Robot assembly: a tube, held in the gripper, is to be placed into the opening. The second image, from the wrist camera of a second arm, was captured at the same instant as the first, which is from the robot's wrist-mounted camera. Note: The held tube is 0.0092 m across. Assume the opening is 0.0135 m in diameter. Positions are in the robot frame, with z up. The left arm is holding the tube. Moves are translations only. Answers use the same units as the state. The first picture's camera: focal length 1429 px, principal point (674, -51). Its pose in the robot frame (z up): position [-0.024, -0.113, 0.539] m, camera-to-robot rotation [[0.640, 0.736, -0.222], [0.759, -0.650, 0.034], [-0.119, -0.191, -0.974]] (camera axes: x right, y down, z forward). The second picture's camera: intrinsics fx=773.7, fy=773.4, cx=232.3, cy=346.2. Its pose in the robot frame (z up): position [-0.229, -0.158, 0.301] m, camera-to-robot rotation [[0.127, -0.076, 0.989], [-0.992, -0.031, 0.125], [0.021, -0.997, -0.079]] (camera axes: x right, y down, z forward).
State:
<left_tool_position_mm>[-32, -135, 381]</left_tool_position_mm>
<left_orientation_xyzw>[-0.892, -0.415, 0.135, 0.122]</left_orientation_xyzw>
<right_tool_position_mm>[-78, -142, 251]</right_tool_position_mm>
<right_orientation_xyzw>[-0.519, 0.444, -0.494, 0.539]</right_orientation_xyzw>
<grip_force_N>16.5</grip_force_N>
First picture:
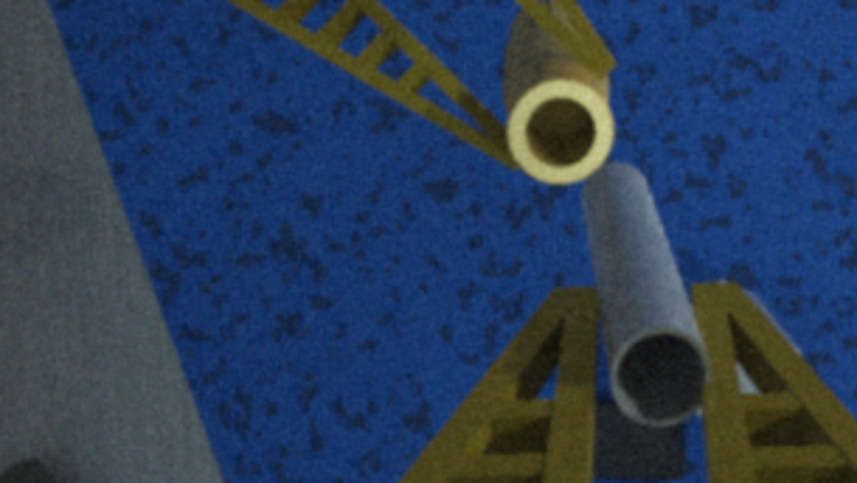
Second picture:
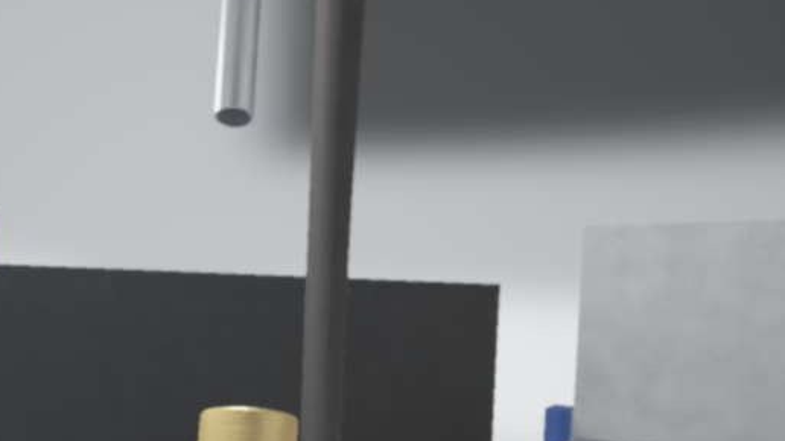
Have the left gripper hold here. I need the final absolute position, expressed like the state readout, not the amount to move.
[-32, -135, 381]
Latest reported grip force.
16.5 N
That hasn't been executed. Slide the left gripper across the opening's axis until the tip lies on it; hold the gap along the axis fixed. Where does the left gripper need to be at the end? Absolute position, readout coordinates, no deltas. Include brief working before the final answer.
Now at [-32, -135, 381]
Move by [0, -8, 0]
x: -32 + 0 = -32
y: -135 - 8 = -143
z: 381 + 0 = 381
Final answer: [-32, -143, 381]
